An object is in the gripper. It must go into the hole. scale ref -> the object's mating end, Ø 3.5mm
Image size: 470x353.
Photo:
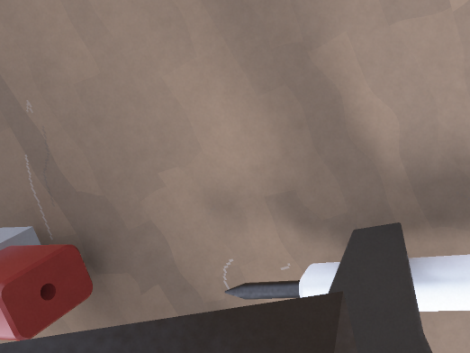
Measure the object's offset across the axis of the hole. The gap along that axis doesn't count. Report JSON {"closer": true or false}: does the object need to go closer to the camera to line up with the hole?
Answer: {"closer": true}
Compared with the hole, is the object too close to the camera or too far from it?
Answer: Too far
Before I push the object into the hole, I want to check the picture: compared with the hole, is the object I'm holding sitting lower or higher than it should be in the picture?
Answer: higher
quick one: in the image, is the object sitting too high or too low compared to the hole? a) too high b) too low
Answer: a
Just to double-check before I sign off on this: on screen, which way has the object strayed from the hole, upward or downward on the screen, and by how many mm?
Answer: Upward, 0.6 mm
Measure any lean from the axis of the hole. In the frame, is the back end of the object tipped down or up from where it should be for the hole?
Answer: up
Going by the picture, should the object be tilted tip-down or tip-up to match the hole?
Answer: tip-up
